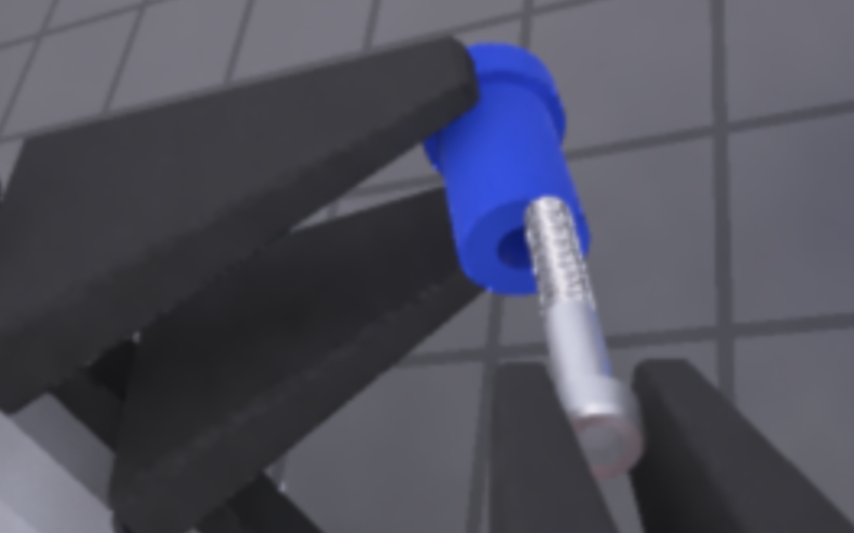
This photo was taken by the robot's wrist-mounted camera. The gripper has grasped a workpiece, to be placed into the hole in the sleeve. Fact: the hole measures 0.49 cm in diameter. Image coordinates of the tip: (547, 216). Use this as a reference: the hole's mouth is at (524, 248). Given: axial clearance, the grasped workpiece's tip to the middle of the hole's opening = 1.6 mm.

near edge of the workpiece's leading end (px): (541, 196)
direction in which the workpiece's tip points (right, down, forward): [0.05, -0.43, 0.90]
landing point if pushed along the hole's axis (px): (543, 204)
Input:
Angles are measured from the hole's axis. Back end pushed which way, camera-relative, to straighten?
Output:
Away from the camera.
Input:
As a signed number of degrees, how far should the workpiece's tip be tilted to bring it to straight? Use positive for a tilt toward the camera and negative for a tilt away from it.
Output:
+7°
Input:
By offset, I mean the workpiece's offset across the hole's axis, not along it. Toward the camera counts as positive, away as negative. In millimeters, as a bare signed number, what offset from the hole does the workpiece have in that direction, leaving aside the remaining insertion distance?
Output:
4
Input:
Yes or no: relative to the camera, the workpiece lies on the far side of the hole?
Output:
No
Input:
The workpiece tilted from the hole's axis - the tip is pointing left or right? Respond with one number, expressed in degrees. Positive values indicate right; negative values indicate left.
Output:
2
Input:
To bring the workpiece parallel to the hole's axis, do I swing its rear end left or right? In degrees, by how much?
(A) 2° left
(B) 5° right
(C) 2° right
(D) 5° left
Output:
C
